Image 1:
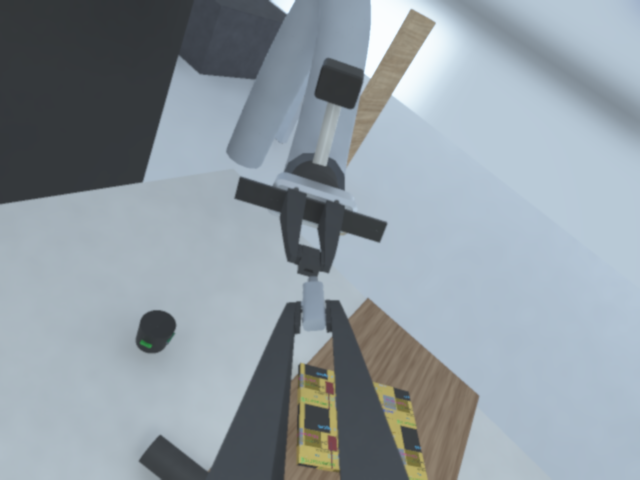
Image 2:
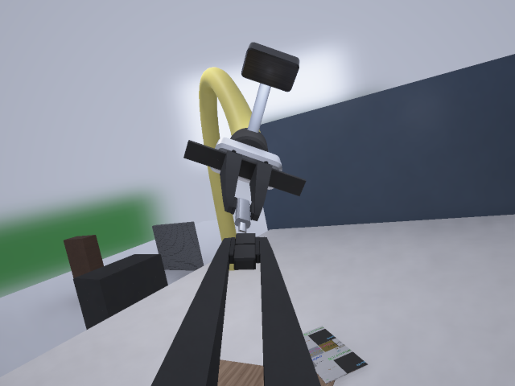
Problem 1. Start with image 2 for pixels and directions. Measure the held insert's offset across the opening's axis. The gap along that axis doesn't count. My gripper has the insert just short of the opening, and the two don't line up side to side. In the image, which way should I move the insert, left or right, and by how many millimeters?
Right, 2.2 mm
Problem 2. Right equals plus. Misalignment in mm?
-2.2 mm
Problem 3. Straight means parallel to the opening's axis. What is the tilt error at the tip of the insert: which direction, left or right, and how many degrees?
Right, 2°
